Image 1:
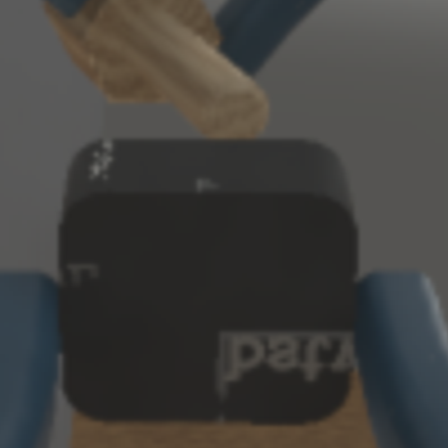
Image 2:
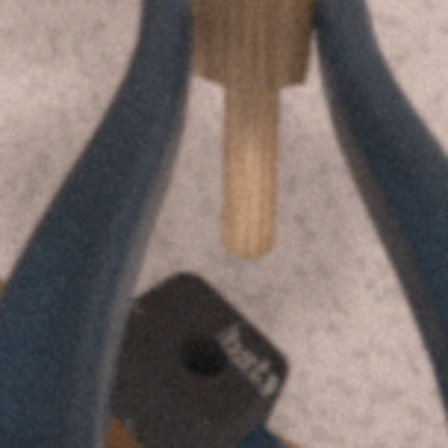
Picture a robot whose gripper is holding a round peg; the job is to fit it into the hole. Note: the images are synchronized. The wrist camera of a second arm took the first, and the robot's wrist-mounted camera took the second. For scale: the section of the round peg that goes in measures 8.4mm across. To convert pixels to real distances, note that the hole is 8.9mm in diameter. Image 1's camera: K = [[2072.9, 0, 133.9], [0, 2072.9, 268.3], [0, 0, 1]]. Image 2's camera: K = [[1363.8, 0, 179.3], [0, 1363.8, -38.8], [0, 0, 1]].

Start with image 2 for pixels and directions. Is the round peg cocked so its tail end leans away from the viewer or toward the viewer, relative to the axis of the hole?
Away
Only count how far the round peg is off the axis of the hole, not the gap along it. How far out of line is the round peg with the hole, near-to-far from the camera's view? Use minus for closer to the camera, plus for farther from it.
-3 mm
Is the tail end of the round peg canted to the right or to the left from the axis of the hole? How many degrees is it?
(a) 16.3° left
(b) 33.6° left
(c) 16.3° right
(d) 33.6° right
a
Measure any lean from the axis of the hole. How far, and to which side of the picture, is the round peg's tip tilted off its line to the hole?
16.3° to the right
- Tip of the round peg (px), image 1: (238, 116)
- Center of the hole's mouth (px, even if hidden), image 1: (228, 234)
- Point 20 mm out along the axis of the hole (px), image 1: (225, 165)
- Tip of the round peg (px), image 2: (247, 248)
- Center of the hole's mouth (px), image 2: (203, 355)
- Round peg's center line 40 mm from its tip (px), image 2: (253, 16)
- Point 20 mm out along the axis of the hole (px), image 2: (232, 279)
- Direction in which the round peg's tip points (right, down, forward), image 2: [0.00, 0.92, 0.39]
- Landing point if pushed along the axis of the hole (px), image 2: (201, 367)
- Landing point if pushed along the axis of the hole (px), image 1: (244, 216)
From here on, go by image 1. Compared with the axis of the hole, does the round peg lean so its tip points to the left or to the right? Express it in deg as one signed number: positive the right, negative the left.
18.8
